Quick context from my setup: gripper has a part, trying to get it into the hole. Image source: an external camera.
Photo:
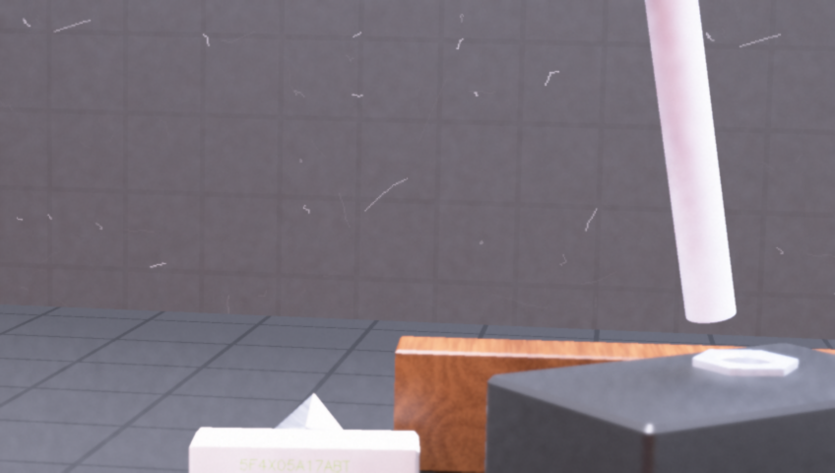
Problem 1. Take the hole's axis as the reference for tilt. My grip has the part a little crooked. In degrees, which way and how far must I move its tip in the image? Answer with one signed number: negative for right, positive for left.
9°

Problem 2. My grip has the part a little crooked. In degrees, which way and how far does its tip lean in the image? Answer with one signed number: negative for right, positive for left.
-9°

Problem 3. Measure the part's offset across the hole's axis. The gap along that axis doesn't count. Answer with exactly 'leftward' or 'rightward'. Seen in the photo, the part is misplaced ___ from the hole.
leftward

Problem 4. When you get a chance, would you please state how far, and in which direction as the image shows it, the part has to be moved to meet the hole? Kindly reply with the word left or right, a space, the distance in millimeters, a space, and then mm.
right 7.6 mm

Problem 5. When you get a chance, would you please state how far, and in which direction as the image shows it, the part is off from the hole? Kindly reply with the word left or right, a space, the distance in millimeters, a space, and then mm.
left 7.6 mm

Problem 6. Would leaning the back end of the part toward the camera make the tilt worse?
Yes
